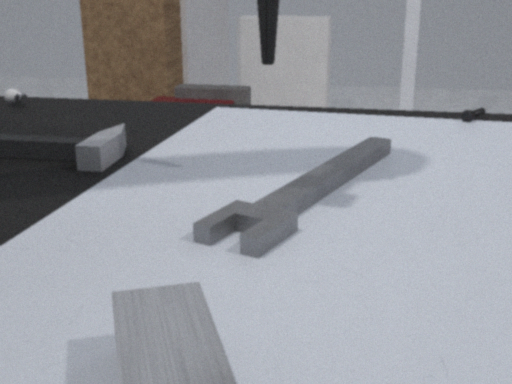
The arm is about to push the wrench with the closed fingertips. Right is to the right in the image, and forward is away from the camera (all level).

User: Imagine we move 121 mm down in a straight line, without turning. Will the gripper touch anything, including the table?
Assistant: Yes.
